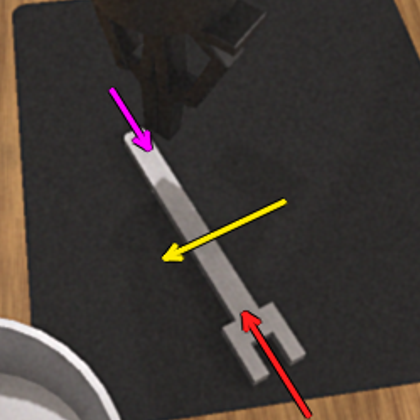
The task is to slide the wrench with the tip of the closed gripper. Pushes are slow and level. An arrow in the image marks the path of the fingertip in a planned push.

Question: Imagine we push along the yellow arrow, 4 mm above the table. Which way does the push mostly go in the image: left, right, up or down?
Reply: left

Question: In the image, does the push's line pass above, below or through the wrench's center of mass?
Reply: Above it

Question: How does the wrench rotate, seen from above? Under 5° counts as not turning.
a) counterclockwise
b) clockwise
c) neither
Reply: a
